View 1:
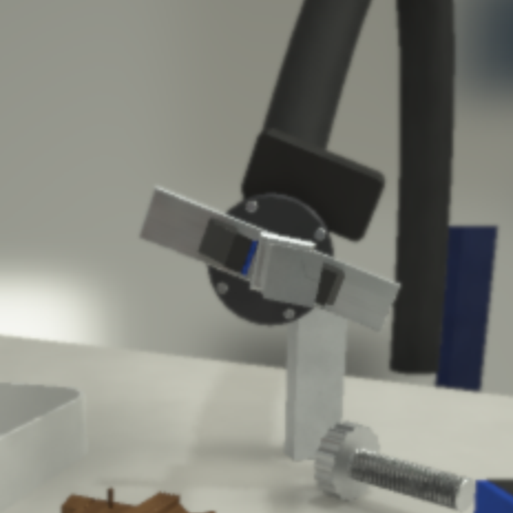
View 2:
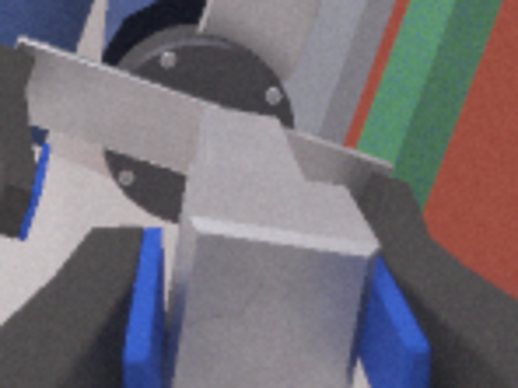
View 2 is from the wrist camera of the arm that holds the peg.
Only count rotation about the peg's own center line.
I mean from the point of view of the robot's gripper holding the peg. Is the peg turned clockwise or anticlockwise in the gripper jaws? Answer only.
clockwise

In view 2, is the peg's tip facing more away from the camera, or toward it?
away

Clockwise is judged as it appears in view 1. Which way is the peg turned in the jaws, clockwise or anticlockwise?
anticlockwise
